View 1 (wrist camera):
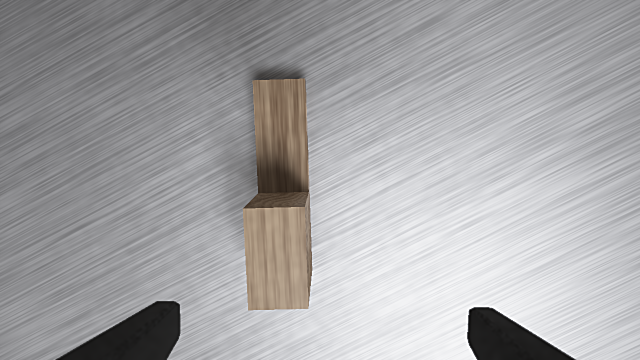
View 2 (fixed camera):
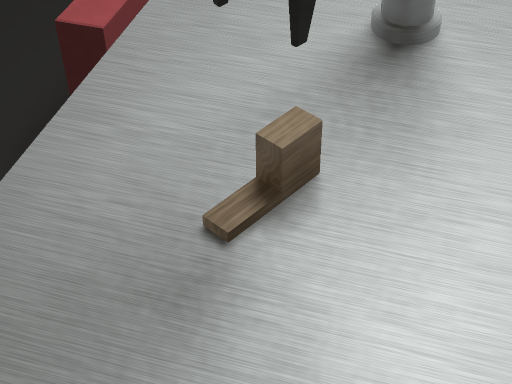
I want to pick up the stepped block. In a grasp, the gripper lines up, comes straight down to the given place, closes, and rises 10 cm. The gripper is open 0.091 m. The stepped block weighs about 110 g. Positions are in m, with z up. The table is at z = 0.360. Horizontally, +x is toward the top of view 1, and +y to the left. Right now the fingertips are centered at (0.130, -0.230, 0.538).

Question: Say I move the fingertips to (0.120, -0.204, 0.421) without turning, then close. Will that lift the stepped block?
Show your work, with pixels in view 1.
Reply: Open fingertips: (202, 248) and (358, 251)
Their height above the table: 0.061 m
Way in: clear.
The fingers overlap it by 0.009 m from their tips.
Width at the pads: 0.034 m
Once gripped, the pads press on it head-on.
Weight: about 110 g
Center of mass: (282, 220), 0.010 m horizontally from the middle of where it's gripped
The pads can hold that.
Answer: Yes.

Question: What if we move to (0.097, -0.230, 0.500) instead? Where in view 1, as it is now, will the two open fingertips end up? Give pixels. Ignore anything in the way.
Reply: (213, 355) and (435, 359)

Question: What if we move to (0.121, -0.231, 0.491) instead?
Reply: (220, 293) and (435, 297)
